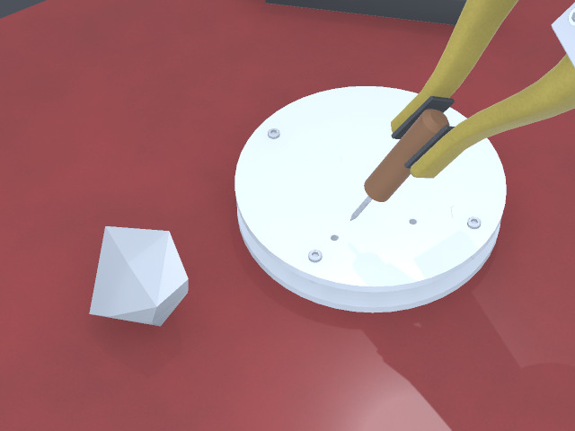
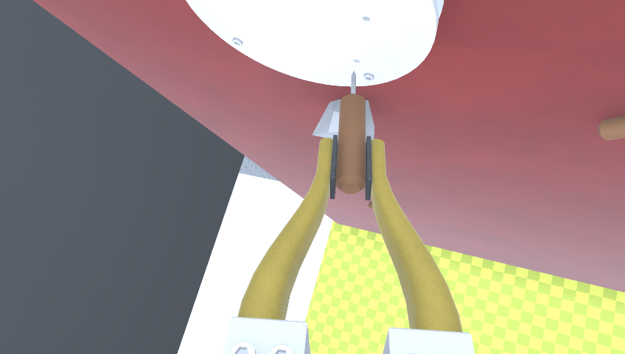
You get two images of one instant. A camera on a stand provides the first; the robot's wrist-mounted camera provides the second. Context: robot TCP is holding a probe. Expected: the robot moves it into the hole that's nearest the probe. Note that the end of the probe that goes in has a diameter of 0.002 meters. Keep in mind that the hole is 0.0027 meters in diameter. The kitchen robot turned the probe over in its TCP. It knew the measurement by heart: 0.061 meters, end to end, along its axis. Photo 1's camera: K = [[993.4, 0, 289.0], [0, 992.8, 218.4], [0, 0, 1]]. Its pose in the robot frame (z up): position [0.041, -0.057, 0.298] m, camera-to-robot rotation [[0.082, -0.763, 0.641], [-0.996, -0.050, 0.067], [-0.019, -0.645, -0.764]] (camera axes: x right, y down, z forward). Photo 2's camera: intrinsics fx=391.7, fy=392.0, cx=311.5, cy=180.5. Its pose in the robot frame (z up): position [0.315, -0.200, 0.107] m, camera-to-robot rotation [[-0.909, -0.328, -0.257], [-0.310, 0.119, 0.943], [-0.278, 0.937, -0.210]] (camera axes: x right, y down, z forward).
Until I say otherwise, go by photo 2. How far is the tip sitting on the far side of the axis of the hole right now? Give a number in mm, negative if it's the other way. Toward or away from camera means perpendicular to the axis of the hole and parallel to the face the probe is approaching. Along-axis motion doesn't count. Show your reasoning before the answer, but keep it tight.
Photo 2: tip at (353, 71), hole at (356, 61)
Photo 1: tip at (350, 220), hole at (334, 237)
Let g be the gap along the axis, d the offset away from photo 2's camera, and s the offset to the right in photo 2
s ≈ 0.0 mm
In photo 2 it looks 4.0 mm out along the axis: 0.87 g + 0.5 d = 4.0
In photo 1 it looks 5.6 mm across the axis (right is positive): -0.97 d + 0.26 s = 5.6
Solving: g = 7.9 mm, d = -5.8 mm
=> -5.8

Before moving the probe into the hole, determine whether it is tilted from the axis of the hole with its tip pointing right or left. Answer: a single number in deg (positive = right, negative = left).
-9

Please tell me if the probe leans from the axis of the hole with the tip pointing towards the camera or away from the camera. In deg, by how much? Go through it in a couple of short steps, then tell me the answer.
If it were straight, the probe would be seen about 61° from end-on
It's seen about 38° from end-on
Its tail end leans 61 - 38 = 23° towards the camera, so its tip points away from the camera
=> 23° away
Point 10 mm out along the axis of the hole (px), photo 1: (334, 219)
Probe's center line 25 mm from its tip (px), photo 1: (384, 181)
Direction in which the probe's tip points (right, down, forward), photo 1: [-0.41, 0.53, 0.74]
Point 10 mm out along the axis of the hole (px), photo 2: (350, 81)
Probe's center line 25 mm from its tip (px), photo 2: (352, 112)
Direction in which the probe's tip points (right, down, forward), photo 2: [0.08, -0.80, 0.59]
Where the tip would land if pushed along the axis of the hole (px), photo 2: (358, 54)
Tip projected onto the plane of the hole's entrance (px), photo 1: (349, 234)
